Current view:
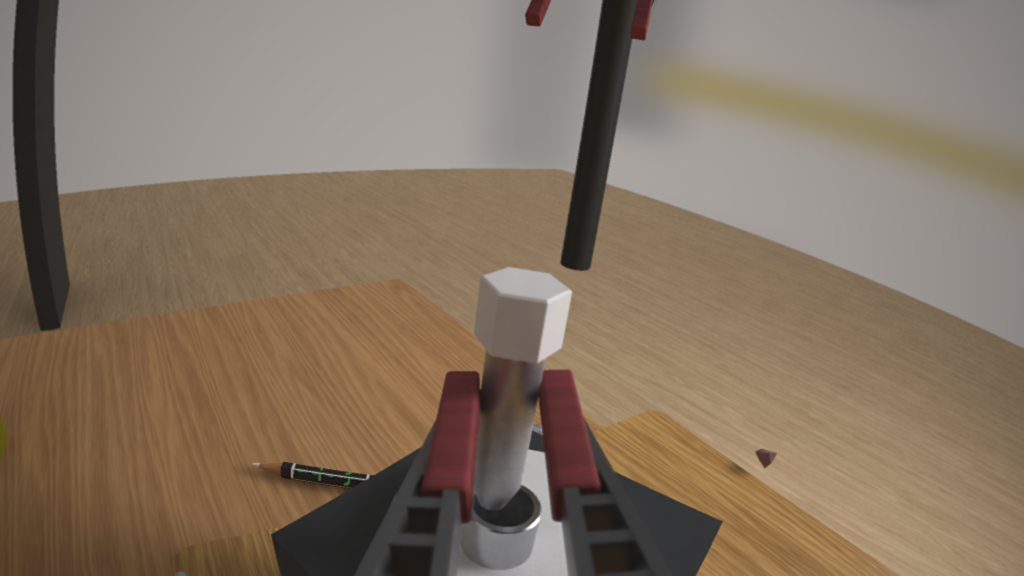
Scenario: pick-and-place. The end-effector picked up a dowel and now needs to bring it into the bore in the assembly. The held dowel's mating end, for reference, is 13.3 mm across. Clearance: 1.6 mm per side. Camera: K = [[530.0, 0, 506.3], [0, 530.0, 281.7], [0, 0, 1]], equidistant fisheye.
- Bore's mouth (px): (503, 504)
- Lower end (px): (492, 500)
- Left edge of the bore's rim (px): (472, 499)
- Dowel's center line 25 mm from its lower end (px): (504, 427)
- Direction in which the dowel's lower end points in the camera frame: [-0.13, 0.93, 0.35]
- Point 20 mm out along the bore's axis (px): (513, 447)
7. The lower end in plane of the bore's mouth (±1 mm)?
Yes
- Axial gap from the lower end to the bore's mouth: 0.000 m
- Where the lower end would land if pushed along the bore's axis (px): (492, 501)
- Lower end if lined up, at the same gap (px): (503, 504)
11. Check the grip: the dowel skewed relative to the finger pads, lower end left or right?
Left
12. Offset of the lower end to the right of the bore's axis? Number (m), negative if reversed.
-0.003
